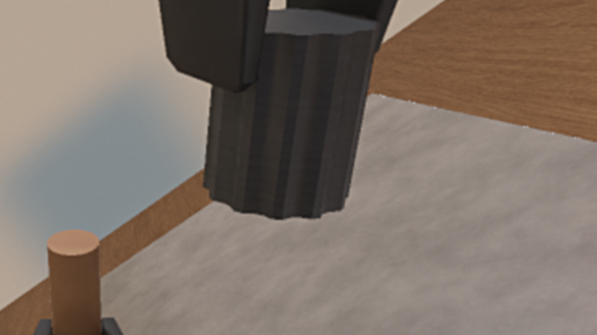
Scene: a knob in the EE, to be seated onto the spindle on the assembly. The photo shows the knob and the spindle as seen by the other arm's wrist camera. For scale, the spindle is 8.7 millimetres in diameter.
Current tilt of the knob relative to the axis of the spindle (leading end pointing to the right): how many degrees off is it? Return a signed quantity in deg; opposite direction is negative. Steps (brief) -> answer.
Leading end at (273, 190)
20 mm back along its center line: (292, 49)
If it were straight, that would be at (287, 50)
The difference has a component of 5.7 px to the right
At about 8.11 px/mm, that's 5.7 / 8.11 = 0.7 mm
Its rear end leans asin(0.7 / 20) = 2° that way, so its leading end points to the left
Answer: -2
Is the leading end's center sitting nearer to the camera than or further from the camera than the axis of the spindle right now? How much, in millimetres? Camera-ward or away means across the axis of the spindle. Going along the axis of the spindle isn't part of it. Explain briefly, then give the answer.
Leading end at (273, 190), spindle at (73, 242)
Gap along the axis ≈ 12.4 mm
Pushed straight on, it lands at (266, 265)
Its miss has a component of 17.1 px nearer to the camera
Scale that way ≈ 3.14 px/mm
Offset = 17.1 / 3.14 = 5.4 mm
Answer: Nearer, 5.4 mm
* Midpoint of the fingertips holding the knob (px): (269, 66)
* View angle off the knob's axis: 67°
